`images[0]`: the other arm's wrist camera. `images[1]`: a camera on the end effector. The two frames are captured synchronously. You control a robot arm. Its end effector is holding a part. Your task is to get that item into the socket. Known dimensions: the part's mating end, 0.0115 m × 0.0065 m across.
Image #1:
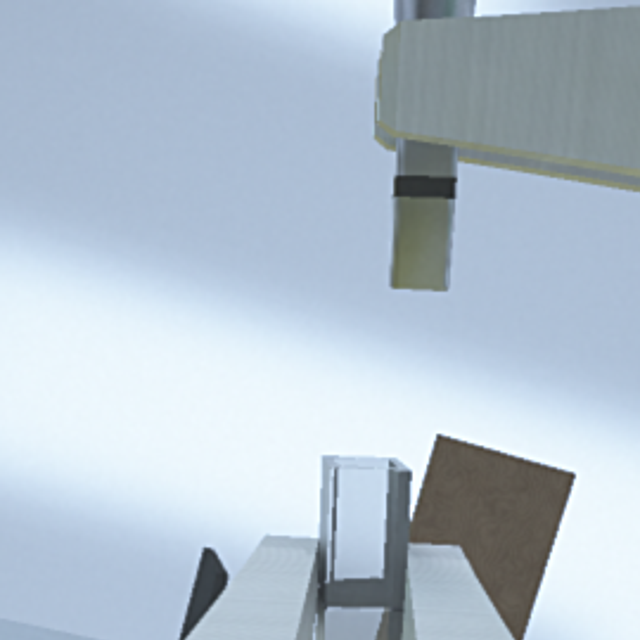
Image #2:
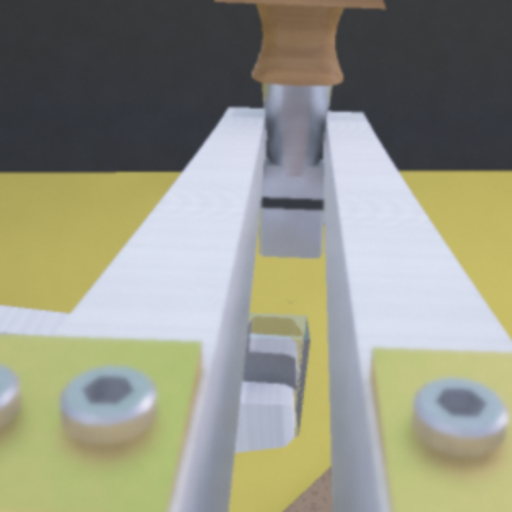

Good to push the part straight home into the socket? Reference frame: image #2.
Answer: No. Swing the part's back end 3° to the right, pivoting on its tip. Twist it 5° anticlockwise, as seen from its back end. Move the part 1.9 mm to the left and 5.1 mm away from the viewer. Then push it straight in.
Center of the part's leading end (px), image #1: (417, 289)
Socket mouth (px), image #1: (365, 462)
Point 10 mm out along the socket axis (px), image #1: (368, 374)
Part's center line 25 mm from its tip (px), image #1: (431, 49)
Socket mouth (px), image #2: (273, 325)
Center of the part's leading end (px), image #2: (290, 250)
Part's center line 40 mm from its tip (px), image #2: (299, 33)
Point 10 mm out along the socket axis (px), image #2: (277, 281)
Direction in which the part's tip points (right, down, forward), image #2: [-0.04, 0.91, 0.40]
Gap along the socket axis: 19.7 mm
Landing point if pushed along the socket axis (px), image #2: (281, 340)
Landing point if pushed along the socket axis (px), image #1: (408, 462)
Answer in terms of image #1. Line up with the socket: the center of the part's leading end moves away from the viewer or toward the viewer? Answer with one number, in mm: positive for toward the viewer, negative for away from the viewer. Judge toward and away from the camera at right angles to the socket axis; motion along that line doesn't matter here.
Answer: 2.0
